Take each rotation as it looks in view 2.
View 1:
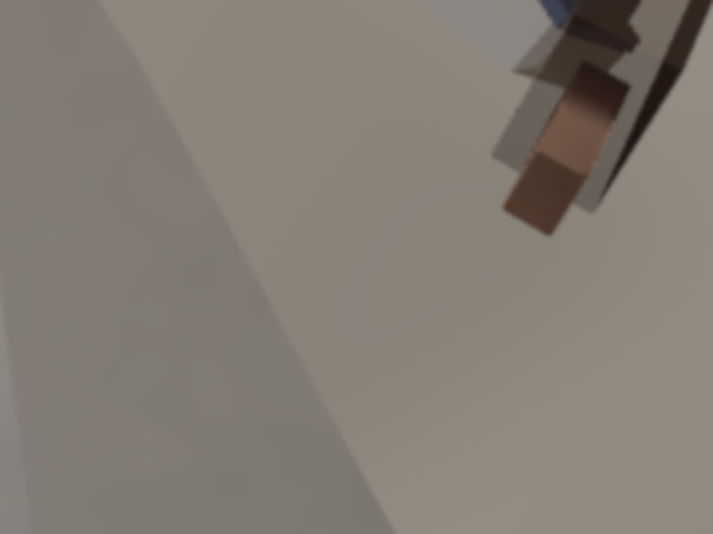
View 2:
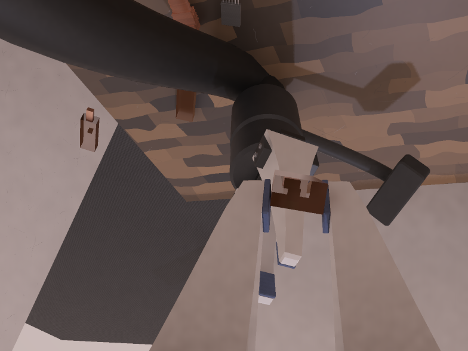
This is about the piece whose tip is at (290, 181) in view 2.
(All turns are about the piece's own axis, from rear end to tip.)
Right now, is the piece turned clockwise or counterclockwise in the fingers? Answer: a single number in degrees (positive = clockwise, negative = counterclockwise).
9

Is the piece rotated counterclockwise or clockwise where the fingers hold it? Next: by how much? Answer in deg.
Clockwise, 9°

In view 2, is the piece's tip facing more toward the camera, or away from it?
Away
